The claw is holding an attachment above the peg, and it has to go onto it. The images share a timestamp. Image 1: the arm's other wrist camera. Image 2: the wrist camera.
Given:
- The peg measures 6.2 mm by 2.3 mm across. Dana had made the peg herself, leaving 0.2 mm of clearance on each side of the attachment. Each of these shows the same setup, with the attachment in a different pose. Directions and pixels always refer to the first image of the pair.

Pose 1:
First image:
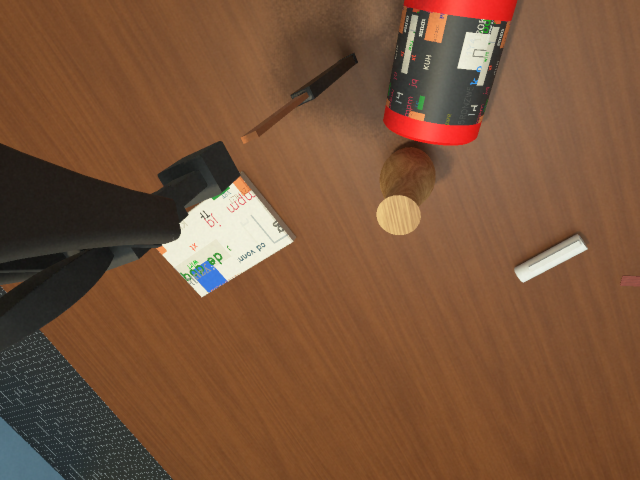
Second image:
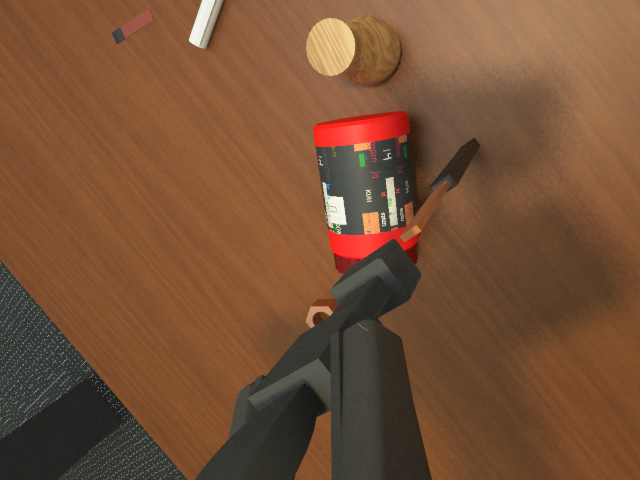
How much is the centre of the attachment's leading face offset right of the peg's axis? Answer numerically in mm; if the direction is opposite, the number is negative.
0

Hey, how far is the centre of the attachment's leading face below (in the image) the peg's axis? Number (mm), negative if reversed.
0
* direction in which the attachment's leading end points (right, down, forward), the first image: [0.23, -0.50, 0.83]

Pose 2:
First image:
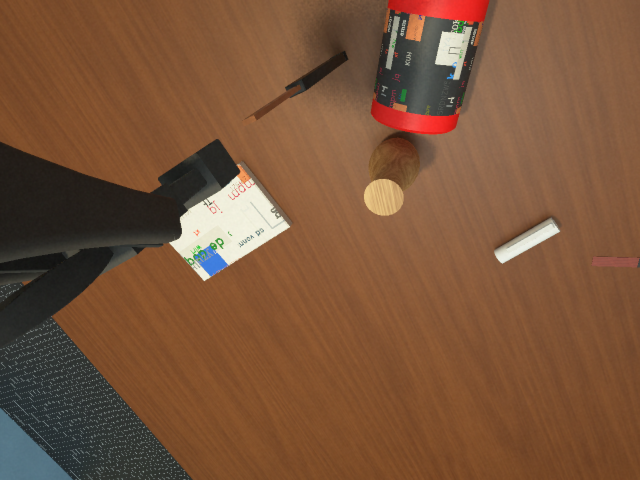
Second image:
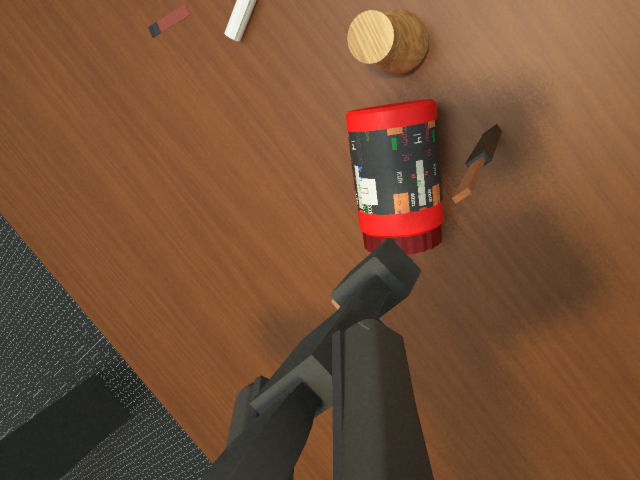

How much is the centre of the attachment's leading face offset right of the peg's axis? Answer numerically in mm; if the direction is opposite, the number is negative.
+12

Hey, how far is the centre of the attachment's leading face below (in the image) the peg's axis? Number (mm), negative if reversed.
-2
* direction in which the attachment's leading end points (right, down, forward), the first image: [0.23, -0.50, 0.83]
